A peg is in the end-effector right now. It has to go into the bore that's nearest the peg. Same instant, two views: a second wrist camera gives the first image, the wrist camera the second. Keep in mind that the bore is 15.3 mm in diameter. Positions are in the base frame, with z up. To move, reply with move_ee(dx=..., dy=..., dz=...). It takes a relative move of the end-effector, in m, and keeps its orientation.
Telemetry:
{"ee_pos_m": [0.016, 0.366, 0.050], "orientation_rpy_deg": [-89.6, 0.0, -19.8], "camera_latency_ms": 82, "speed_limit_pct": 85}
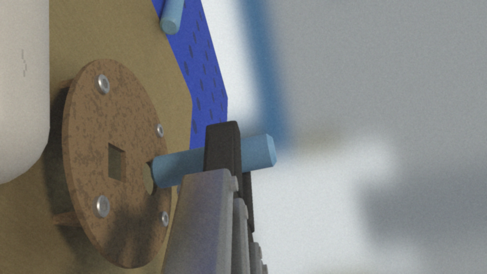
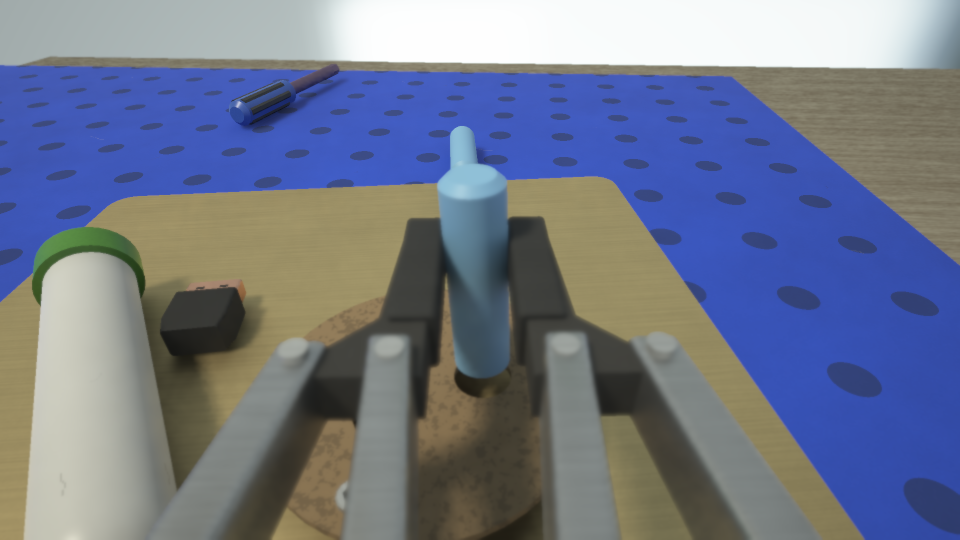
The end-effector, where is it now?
[0.016, 0.366, 0.050]
